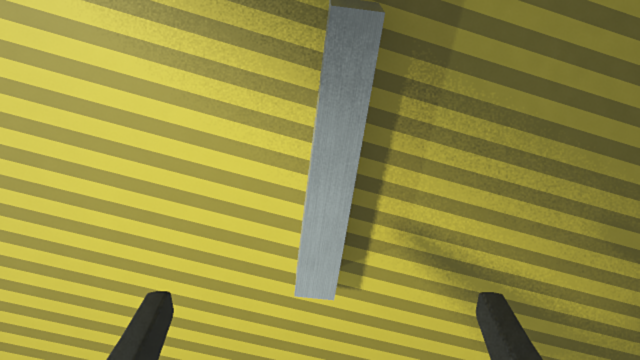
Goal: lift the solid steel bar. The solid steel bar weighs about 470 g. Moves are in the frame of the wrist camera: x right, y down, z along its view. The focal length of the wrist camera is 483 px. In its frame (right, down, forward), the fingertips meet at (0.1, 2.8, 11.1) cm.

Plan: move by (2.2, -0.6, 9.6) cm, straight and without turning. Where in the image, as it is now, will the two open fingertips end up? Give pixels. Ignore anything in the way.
(292, 231) and (456, 232)

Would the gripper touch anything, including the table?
No.

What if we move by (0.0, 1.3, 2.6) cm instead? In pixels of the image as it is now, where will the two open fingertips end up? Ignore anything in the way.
(200, 323) and (447, 324)

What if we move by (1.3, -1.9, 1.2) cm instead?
(237, 216) and (512, 217)

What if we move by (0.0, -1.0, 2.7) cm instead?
(201, 244) and (446, 244)

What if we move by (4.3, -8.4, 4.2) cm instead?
(349, 3) and (572, 3)

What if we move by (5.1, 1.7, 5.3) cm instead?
(368, 313) and (575, 313)

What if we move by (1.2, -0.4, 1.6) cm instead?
(238, 272) and (504, 272)
